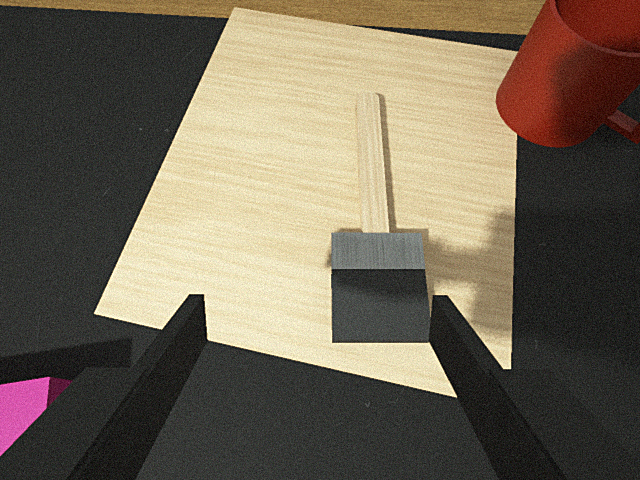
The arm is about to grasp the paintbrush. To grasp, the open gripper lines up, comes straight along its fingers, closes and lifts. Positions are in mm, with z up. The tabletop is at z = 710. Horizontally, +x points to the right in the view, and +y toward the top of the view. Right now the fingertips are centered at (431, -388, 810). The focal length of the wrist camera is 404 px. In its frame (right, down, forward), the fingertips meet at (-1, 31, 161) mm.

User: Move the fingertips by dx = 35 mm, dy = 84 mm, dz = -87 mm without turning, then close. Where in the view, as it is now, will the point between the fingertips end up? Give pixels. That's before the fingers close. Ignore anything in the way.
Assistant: (369, 225)

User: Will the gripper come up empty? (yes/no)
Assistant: no
